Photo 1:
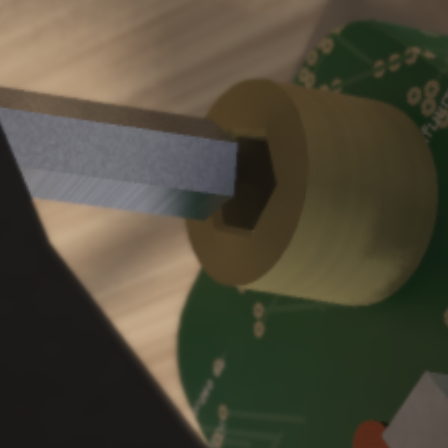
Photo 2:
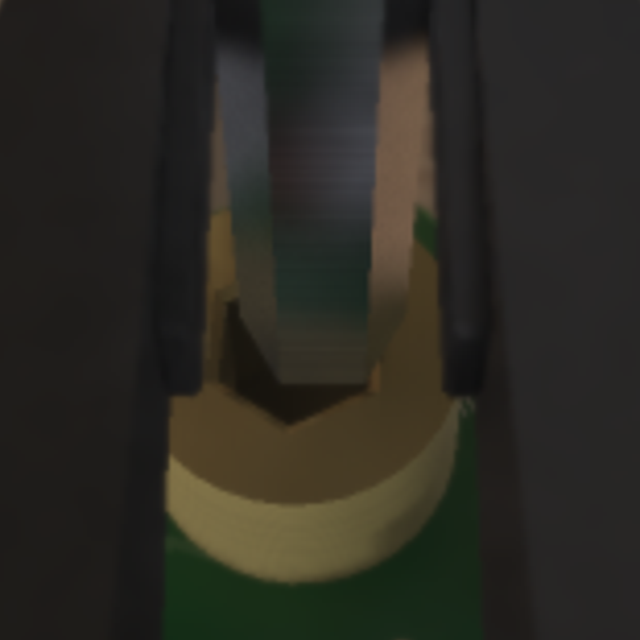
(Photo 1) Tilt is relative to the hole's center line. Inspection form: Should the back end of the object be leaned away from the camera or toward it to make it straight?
The back end should be leaned 3° away from the camera.

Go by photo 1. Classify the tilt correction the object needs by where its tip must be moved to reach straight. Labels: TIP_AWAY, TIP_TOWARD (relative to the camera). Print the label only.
TIP_TOWARD

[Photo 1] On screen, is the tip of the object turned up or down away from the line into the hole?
up

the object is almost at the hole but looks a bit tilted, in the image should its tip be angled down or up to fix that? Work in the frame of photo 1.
its tip should be angled down.

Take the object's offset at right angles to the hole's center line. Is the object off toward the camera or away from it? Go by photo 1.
toward

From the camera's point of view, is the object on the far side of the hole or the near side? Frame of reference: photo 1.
The near side

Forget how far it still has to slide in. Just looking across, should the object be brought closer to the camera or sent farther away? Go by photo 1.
farther away
